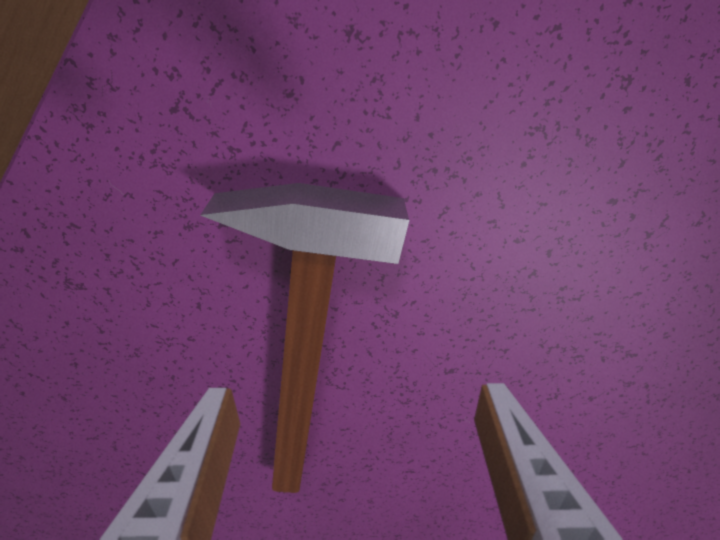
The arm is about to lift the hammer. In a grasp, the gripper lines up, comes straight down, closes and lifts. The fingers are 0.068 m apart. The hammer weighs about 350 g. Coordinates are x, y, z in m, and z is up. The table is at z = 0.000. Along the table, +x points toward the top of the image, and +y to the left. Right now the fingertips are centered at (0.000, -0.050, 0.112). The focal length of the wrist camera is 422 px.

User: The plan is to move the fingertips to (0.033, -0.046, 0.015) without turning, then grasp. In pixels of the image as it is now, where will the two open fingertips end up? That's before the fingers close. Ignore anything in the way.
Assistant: (267, 167) and (425, 166)

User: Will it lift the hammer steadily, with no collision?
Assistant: No.

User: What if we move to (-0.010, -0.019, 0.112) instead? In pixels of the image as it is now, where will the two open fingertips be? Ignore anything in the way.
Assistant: (136, 429) and (367, 425)

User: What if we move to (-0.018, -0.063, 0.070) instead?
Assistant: (304, 345) and (478, 343)

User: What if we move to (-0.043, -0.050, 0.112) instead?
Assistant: (257, 488) and (457, 484)

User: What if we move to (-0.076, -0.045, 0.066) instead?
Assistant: (275, 429) and (418, 427)
